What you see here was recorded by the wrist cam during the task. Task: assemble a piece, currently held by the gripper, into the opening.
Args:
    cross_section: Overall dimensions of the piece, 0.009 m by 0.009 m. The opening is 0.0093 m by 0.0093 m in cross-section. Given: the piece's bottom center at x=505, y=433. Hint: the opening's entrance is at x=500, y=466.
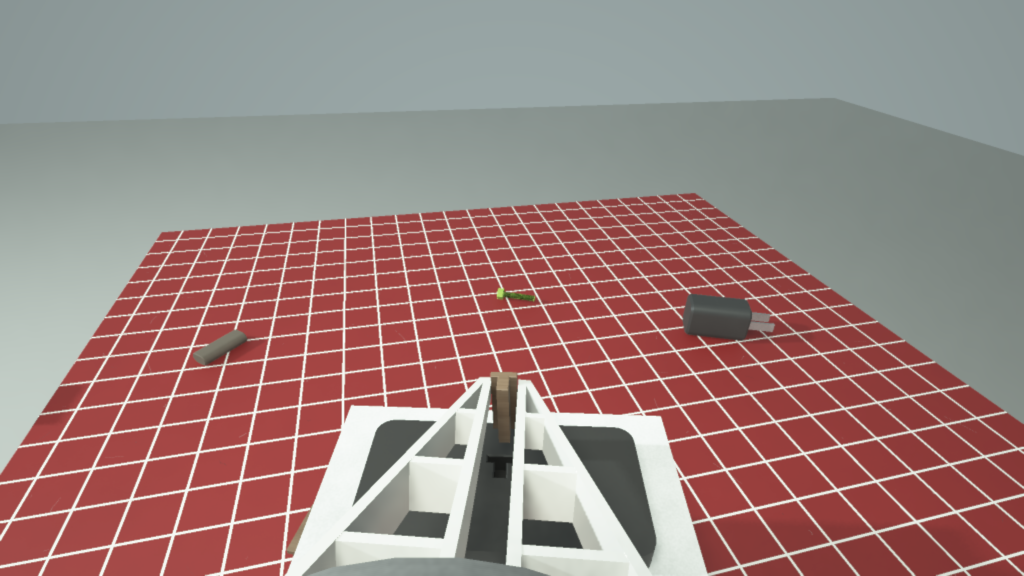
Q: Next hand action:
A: Tilt the piece's top 3 degrees to the right, pivoting on its bottom. Shift the piece 1.4 mm to the left and 7.6 mm nearer to the camera. Then slide it straight in.
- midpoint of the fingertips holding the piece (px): x=504, y=389
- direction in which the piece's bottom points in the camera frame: [0.02, 0.85, 0.52]
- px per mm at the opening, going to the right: 2.8
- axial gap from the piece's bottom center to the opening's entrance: 8.2 mm
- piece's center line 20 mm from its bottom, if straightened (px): x=506, y=391
